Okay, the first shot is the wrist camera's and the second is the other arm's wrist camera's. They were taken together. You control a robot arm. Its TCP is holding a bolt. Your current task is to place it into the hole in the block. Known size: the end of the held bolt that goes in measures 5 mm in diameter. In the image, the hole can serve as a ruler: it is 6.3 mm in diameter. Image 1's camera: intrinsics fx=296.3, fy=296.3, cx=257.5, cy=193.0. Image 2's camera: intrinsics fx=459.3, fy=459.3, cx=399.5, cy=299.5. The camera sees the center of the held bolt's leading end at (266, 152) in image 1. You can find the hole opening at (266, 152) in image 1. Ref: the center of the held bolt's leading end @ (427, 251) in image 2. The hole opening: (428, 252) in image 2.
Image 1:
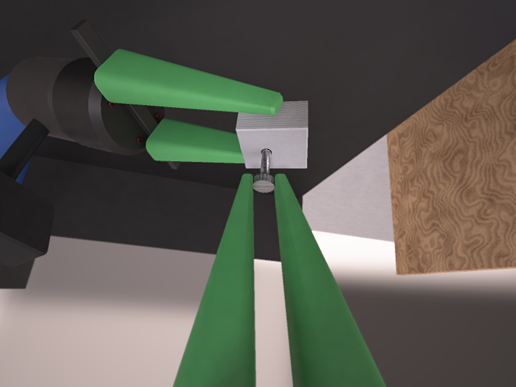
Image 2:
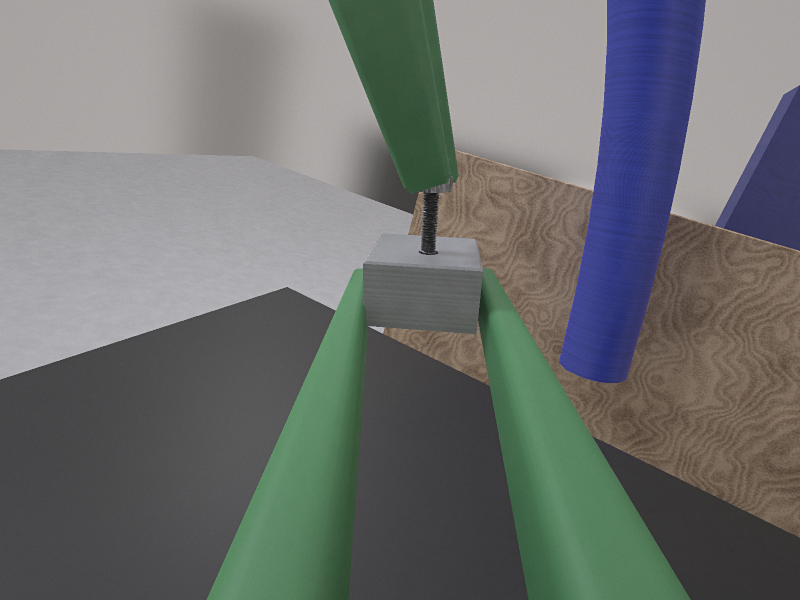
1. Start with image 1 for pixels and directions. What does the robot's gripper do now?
It's lined up and straight, so slide it straight in.
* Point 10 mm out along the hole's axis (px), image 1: (265, 166)
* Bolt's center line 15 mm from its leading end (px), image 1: (264, 174)
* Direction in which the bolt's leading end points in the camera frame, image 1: [0.09, -0.86, 0.51]
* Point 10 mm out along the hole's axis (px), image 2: (430, 220)
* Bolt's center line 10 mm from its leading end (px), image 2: (429, 219)
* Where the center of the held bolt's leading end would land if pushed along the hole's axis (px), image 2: (427, 252)
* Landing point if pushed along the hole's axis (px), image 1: (266, 151)
